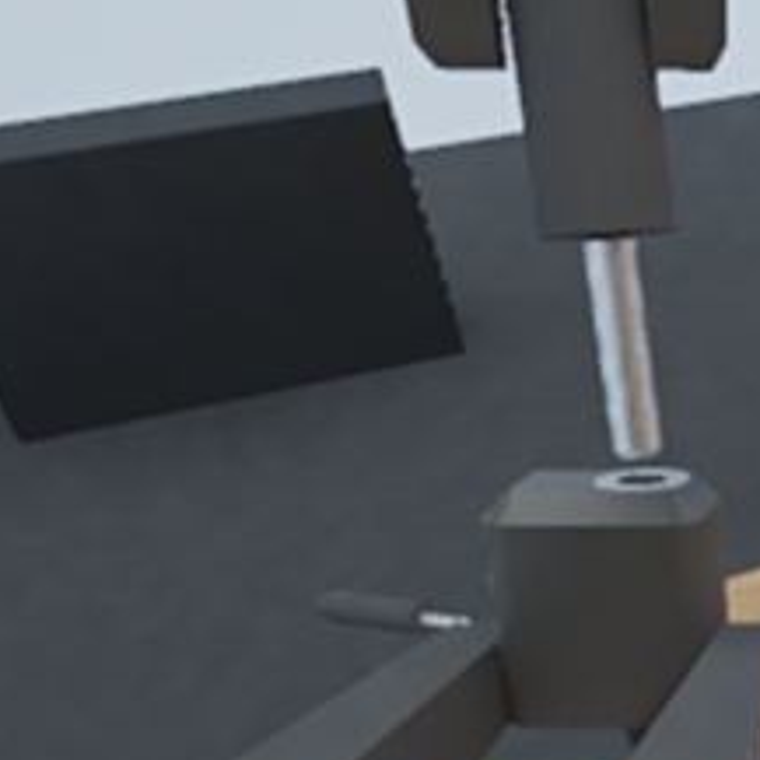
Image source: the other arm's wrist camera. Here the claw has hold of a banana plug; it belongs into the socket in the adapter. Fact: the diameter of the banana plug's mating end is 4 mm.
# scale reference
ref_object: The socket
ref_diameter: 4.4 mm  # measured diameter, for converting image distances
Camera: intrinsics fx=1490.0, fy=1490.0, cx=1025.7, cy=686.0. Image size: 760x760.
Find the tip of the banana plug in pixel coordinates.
(639, 456)

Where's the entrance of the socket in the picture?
(642, 480)

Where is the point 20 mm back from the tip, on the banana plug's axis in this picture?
(605, 208)

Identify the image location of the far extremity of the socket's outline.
(641, 474)

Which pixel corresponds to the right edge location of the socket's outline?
(668, 478)

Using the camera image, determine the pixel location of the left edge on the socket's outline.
(615, 481)

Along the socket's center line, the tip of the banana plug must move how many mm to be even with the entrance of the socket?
2 mm

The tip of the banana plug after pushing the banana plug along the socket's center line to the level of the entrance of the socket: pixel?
(641, 484)

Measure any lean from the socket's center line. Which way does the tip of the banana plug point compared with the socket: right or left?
Right

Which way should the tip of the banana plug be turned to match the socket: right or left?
Left

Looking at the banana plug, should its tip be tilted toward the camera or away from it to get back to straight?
away

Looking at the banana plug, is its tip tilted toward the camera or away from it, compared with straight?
toward

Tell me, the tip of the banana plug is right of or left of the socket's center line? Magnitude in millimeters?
0 mm
